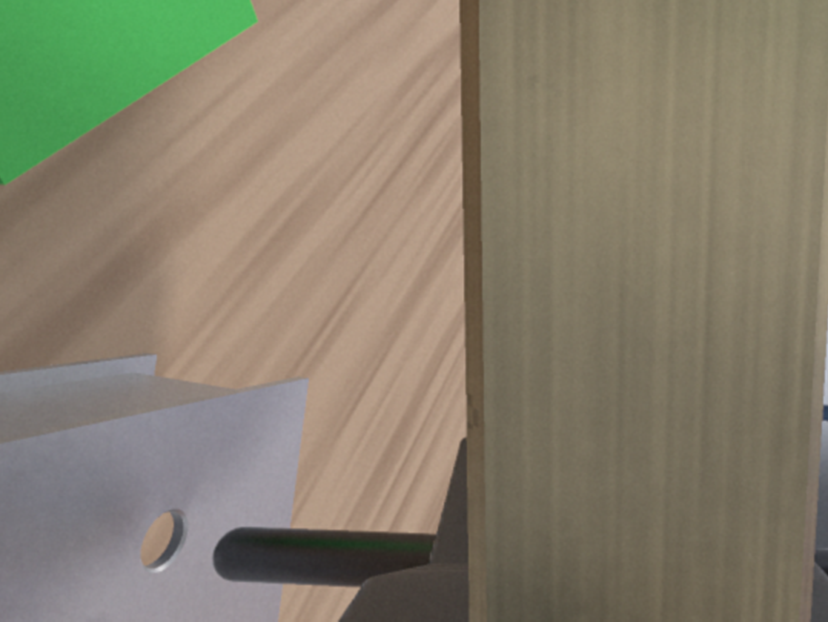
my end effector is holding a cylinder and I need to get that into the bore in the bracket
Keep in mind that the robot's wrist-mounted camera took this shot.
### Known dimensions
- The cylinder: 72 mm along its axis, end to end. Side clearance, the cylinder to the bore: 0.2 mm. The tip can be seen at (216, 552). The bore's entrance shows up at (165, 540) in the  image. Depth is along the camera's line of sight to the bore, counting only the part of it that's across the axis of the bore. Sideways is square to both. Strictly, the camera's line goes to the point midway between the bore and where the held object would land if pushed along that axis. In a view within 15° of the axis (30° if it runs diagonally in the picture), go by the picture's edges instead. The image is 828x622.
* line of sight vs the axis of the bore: 51°
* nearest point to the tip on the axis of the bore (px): (217, 552)
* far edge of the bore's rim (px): (181, 544)

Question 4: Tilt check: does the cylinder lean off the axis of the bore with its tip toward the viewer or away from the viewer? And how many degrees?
7° toward

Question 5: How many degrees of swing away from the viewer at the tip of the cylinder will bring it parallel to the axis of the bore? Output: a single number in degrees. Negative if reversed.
+7
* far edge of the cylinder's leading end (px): (222, 554)

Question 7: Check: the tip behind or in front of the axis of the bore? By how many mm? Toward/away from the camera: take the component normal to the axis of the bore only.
0 mm
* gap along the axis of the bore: 7 mm
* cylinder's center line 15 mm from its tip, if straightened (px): (344, 582)
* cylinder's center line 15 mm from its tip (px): (359, 558)
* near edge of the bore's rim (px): (147, 536)
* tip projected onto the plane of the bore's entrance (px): (164, 540)

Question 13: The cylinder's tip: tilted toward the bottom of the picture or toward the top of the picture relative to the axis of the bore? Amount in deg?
9° down

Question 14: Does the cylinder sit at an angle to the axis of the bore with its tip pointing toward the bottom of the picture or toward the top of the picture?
down
